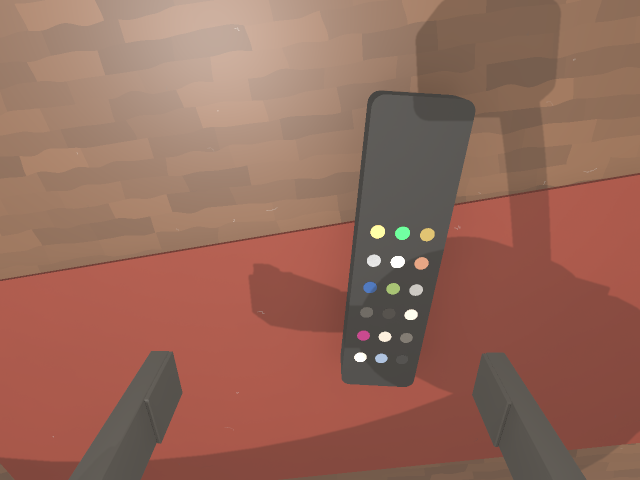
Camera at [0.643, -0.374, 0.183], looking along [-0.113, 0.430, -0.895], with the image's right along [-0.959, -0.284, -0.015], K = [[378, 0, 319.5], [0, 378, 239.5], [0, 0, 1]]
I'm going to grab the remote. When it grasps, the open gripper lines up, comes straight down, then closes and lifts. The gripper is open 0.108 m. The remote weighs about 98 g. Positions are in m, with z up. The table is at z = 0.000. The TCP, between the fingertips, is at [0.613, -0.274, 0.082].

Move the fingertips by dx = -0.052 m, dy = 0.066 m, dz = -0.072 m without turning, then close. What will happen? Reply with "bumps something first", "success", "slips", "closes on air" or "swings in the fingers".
success

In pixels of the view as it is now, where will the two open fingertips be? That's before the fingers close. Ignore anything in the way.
[289, 377] and [462, 378]

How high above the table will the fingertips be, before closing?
0.009 m
